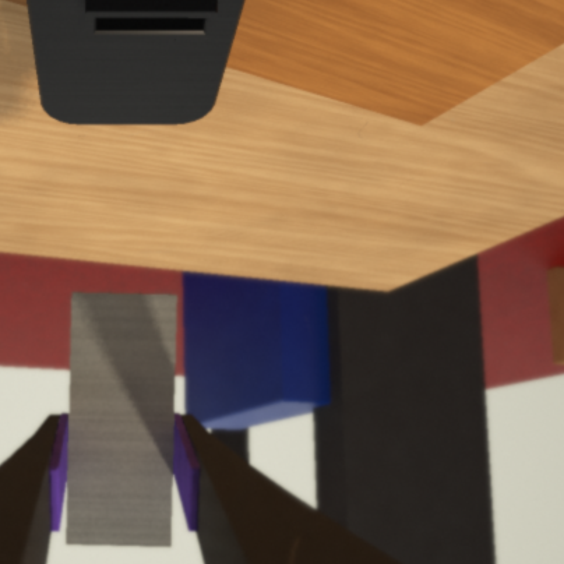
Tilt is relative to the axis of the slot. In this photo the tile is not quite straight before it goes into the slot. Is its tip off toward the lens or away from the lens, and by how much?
Toward the lens, 5°

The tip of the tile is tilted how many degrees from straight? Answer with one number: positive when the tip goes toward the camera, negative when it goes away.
+5°

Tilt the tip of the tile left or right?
Left

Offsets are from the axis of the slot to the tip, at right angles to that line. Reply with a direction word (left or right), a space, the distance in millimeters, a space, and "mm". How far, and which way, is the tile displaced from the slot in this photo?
left 6.0 mm

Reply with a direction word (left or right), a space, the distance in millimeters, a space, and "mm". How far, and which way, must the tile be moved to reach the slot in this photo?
right 6.0 mm

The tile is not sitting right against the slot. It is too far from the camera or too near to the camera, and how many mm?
Too far from the camera, by 8.7 mm.

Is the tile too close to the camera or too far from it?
Too far
